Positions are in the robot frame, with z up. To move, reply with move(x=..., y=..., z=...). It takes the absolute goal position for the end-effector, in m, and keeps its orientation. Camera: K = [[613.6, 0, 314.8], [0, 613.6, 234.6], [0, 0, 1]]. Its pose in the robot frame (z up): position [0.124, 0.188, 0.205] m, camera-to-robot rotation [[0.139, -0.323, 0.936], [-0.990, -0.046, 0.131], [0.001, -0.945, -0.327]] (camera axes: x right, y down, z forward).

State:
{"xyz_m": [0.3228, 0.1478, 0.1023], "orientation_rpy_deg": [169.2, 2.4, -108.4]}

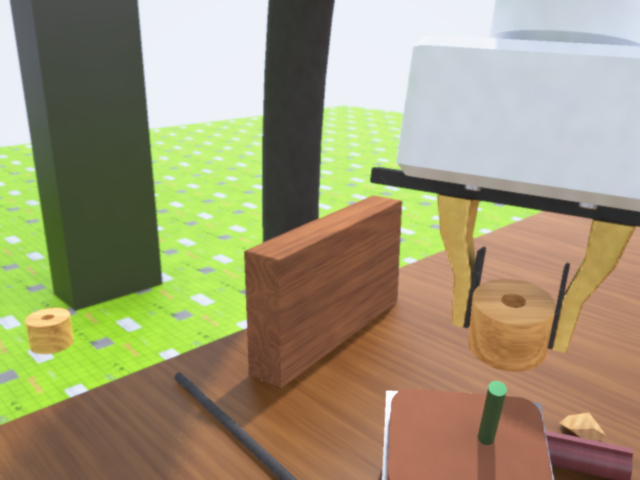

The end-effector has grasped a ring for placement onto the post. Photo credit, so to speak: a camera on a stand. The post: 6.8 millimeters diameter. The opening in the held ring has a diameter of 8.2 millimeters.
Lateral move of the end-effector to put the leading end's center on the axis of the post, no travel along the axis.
move(x=0.3209, y=0.1482, z=0.1016)

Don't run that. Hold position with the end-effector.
move(x=0.3228, y=0.1478, z=0.1023)
